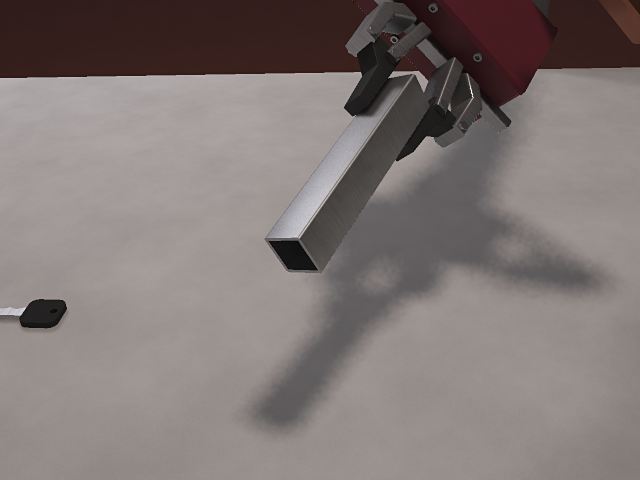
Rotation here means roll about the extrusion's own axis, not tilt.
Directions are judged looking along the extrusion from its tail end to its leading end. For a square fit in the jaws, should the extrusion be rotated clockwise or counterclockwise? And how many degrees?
Clockwise, 21.9 degrees
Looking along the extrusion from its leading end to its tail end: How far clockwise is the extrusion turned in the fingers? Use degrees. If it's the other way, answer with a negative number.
+21.9
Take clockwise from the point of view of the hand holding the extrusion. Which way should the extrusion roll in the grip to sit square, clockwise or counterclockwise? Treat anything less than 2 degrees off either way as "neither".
Clockwise
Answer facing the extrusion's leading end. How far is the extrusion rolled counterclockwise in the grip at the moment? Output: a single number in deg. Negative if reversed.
-21.9
